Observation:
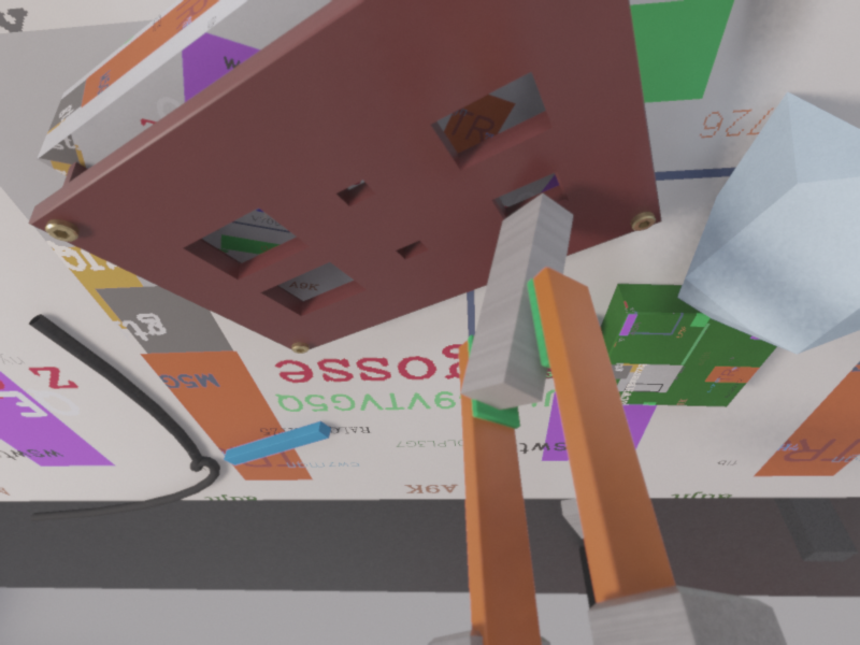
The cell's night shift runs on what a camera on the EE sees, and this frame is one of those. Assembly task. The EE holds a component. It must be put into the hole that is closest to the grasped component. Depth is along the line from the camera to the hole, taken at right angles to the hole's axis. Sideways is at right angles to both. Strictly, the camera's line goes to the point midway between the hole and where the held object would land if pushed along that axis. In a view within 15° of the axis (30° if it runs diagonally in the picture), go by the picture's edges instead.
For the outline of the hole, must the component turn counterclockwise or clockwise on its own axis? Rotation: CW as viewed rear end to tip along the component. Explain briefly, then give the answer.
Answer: Across its tip, its midline runs from x=521, y=207 to x=551, y=228
Matched to the hole, that would run from x=530, y=204 to x=542, y=230
So it's rolled about 31° counterclockwise
=> Clockwise
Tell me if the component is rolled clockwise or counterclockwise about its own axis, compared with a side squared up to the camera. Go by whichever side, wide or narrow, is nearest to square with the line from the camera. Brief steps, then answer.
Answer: Across its tip, its midline runs from x=521, y=207 to x=551, y=228
Square to the camera, that would run from x=517, y=214 to x=556, y=221
So it's rolled about 35° clockwise
=> Clockwise
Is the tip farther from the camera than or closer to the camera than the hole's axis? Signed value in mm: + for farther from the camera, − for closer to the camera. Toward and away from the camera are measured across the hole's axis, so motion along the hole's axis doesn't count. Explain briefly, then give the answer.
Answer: Tip at x=536, y=218, hole at x=530, y=200
Gap along the axis ≈ 6.4 mm
Pushed straight in, it lands at x=532, y=200
Its miss has a component of 0.5 px farther from the camera
Scale that way ≈ 2.32 px/mm
Offset = 0.5 / 2.32 = 0.2 mm
=> +0.2
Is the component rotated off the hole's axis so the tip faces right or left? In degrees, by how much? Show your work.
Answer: Tip at x=536, y=218
50 mm back along its center line: x=501, y=385
If it were straight, that would be at x=583, y=388
The difference has a component of 77.3 px left
At about 4.47 px/mm, that's 77.3 / 4.47 = 17.3 mm
Its rear end leans asin(17.3 / 50) = 20° that way, so its tip points right
=> Right, 20°
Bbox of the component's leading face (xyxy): [502, 193, 573, 239]
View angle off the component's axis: 50°
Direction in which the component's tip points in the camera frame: [0.26, -0.87, 0.43]
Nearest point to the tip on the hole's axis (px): x=535, y=218
